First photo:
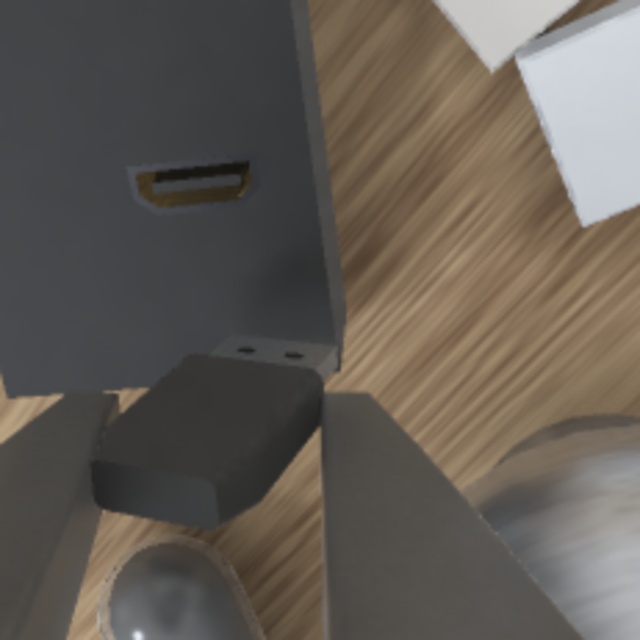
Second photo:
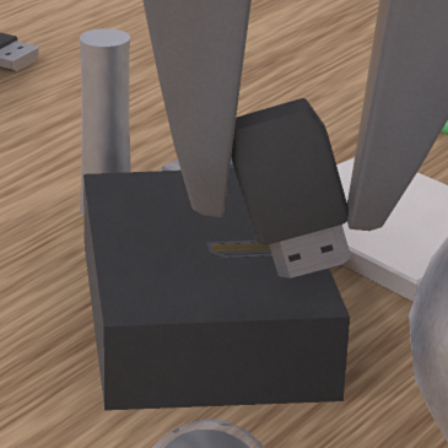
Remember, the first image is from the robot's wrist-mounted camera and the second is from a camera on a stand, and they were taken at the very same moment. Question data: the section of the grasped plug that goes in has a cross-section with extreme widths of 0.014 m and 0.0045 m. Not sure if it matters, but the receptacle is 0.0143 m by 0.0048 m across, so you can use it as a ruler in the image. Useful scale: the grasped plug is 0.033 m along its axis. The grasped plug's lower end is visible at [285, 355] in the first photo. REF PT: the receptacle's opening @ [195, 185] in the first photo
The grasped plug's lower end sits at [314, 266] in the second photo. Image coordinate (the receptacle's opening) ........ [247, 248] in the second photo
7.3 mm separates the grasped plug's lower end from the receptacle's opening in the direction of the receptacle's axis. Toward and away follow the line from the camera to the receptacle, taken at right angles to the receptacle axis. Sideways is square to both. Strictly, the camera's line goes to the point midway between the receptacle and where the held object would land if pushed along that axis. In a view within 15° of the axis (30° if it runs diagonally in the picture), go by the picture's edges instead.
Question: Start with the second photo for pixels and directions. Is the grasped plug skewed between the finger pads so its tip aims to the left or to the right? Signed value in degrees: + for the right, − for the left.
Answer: 22
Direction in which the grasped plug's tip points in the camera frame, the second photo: [0.33, 0.87, 0.38]

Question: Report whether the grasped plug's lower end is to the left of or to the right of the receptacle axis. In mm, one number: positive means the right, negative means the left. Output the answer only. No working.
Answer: 13.1

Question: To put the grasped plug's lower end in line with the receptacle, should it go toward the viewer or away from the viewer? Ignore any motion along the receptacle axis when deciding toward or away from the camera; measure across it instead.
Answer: Away
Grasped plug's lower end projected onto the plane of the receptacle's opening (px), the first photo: [290, 330]
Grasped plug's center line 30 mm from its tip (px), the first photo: [167, 479]

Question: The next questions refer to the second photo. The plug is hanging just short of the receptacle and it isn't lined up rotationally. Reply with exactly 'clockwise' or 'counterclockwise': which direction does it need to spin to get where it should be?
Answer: counterclockwise

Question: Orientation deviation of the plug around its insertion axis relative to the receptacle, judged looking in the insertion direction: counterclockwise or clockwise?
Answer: clockwise

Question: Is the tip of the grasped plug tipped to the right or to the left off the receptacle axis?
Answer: Right
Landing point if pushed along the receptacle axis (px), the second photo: [312, 299]
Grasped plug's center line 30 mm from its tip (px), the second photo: [273, 128]
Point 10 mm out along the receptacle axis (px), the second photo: [249, 205]
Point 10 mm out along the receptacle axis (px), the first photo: [179, 212]
